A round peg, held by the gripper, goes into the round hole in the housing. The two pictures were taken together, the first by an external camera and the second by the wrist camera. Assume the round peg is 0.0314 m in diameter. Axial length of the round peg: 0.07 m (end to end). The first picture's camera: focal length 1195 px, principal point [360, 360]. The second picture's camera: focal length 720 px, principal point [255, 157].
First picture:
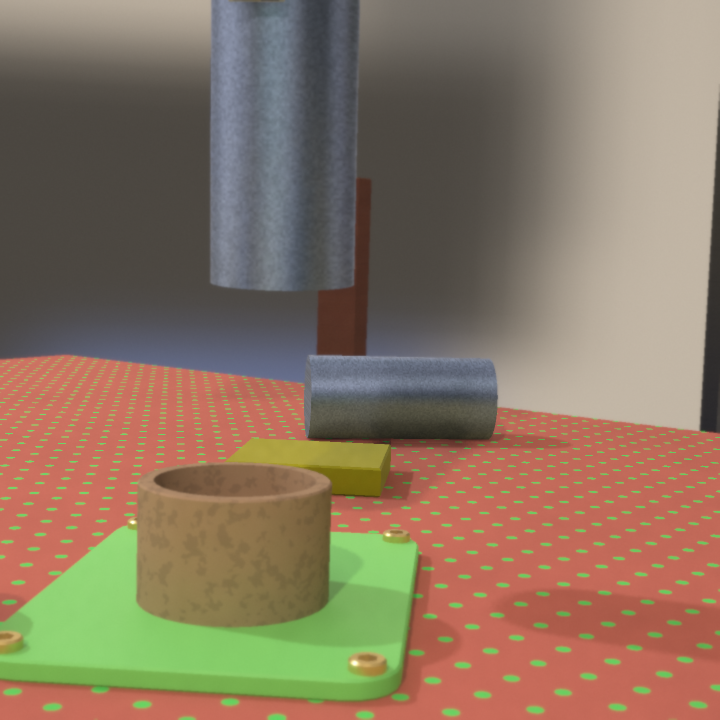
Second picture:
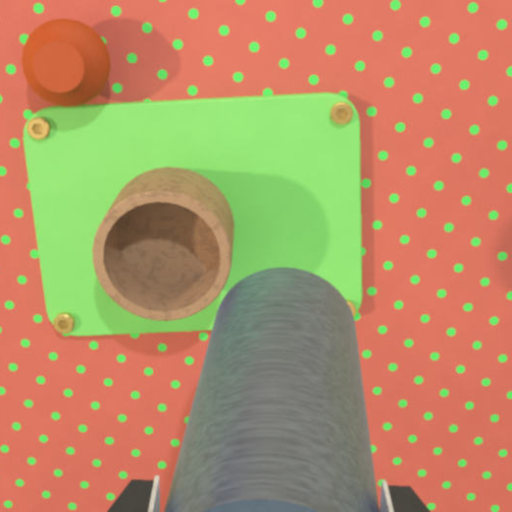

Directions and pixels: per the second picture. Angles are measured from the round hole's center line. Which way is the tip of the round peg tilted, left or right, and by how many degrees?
Right, 4 degrees
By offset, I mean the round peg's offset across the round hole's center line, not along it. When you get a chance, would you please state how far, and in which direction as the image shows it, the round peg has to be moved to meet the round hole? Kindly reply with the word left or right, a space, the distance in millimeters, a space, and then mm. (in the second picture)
left 32 mm
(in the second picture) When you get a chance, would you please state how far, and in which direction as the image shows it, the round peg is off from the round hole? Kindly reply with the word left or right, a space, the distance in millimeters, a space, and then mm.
right 32 mm
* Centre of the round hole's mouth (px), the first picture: [235, 479]
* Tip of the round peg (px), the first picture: [282, 282]
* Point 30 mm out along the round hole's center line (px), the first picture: [238, 327]
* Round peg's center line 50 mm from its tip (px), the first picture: [285, 48]
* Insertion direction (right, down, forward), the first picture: [-0.03, 0.99, 0.10]
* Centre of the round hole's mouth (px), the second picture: [161, 257]
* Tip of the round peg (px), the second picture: [284, 333]
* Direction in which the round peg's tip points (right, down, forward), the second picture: [0.07, -0.26, 0.96]
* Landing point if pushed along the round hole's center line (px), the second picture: [279, 264]
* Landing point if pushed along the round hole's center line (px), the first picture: [278, 452]
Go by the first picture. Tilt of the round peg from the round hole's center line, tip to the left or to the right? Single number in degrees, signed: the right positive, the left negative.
1
